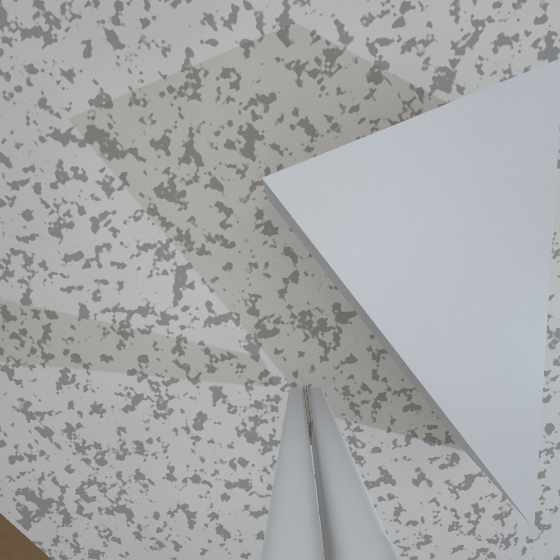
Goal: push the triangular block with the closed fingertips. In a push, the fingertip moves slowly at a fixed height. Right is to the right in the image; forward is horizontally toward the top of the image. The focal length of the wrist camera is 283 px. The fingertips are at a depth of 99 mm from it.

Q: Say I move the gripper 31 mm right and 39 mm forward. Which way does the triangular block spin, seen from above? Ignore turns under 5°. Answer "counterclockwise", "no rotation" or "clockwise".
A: no rotation
